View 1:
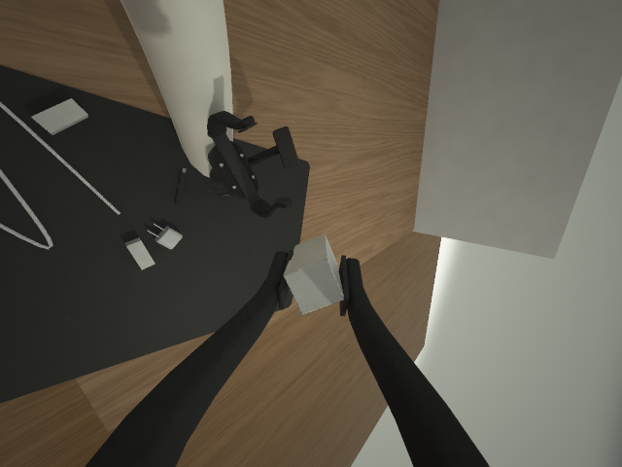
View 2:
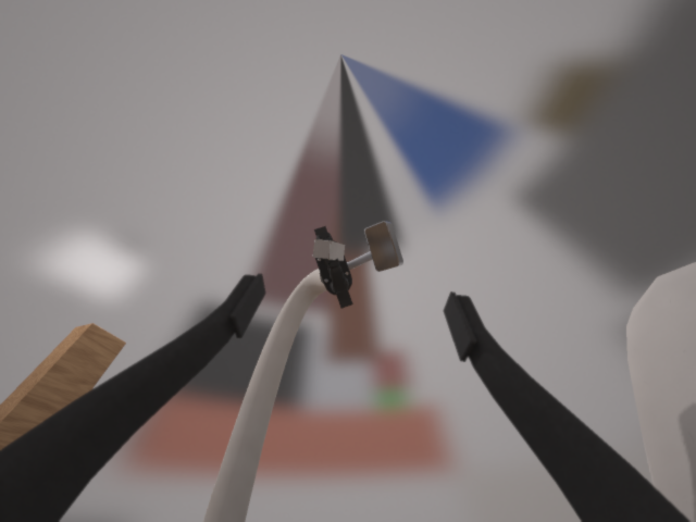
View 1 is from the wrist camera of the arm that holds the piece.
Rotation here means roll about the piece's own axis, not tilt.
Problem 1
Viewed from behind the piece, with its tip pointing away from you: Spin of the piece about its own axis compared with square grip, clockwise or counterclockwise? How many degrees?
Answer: Counterclockwise, 28°
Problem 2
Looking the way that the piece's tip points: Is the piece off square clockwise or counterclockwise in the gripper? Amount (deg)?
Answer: Counterclockwise, 28°
